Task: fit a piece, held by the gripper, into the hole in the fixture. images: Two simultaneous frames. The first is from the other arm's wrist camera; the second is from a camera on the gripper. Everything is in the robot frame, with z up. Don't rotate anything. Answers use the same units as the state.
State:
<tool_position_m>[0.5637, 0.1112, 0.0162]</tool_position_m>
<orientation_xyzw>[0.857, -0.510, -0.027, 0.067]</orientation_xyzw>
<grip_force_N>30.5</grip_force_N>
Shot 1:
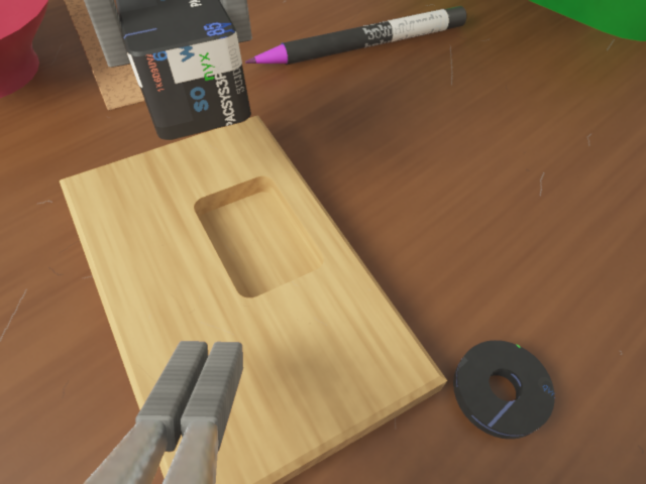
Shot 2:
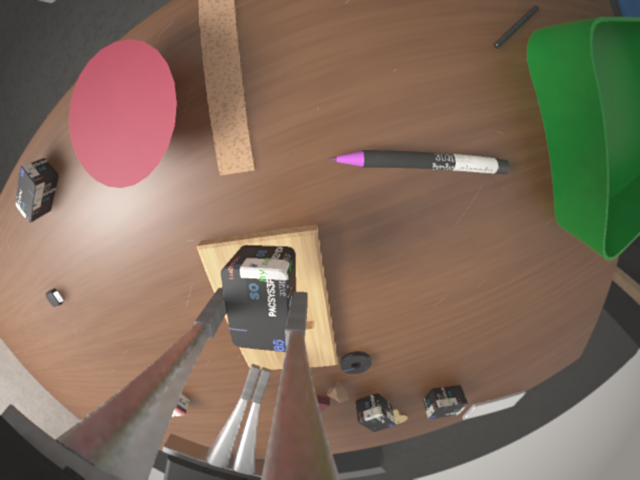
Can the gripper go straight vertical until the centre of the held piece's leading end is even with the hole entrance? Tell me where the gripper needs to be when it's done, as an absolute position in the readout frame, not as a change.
[0.5637, 0.1112, -0.0098]
